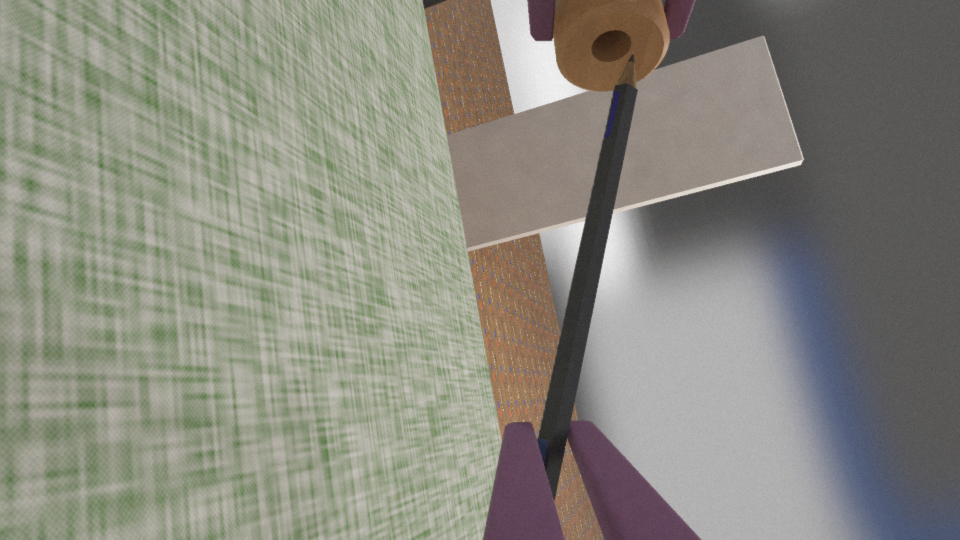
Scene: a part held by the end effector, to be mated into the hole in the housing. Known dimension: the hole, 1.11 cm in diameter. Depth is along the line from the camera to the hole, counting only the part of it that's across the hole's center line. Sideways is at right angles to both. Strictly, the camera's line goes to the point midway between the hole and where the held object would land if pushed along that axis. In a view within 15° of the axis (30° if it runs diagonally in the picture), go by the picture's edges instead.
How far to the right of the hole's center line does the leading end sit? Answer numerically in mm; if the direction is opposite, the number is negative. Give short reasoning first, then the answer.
Leading end at (632, 55), hole at (611, 46)
Gap along the axis ≈ 2.8 mm
Pushed straight in, it lands at (631, 48)
Its miss has a component of 19.3 px to the right
Scale that way ≈ 3.74 px/mm
Offset = 19.3 / 3.74 = 5.2 mm
Answer: 5.2

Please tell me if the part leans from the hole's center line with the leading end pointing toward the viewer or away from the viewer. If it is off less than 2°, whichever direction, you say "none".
Toward

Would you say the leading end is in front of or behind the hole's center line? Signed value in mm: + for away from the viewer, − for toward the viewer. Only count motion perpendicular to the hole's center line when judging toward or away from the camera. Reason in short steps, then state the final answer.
Leading end at (632, 55), hole at (611, 46)
Gap along the axis ≈ 2.8 mm
Pushed straight in, it lands at (631, 48)
Its miss has a component of 7.4 px away from the viewer
Scale that way ≈ 2.72 px/mm
Offset = 7.4 / 2.72 = 2.7 mm
Answer: 2.7

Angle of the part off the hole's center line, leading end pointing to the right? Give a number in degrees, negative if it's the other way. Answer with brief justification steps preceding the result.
Leading end at (632, 55)
50 mm back along its center line: (599, 213)
If it were straight, that would be at (663, 201)
The difference has a component of 65.7 px to the left
At about 4.19 px/mm, that's 65.7 / 4.19 = 15.7 mm
Its rear end leans asin(15.7 / 50) = 18° that way, so its leading end points to the right
Answer: 18

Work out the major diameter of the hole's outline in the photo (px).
41

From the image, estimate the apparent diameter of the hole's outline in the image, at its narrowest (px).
30

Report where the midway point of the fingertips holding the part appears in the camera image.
(548, 427)

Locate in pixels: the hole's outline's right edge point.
(631, 40)

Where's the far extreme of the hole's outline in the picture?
(614, 60)

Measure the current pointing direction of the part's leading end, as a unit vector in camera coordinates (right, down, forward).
[0.25, -0.91, 0.32]

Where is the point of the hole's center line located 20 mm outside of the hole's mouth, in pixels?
(621, 99)
